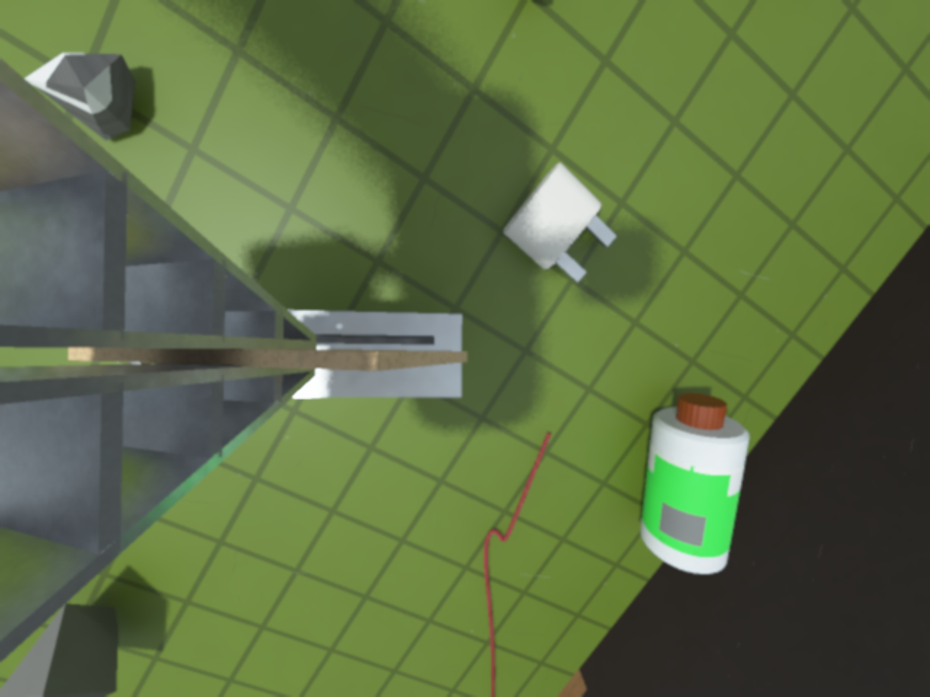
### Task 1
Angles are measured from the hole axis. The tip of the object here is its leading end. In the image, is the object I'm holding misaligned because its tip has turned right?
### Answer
Yes

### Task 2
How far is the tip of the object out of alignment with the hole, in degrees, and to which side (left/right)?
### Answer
23 degrees, right

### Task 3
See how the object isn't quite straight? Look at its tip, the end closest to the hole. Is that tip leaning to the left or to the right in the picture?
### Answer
Right

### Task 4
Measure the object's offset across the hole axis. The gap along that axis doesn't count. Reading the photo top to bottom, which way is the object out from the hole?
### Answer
Toward the bottom

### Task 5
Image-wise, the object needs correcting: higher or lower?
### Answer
Higher

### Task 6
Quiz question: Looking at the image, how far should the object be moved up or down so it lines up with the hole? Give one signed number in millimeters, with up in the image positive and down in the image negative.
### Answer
+5.8 mm

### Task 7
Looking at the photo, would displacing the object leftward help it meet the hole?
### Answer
Yes
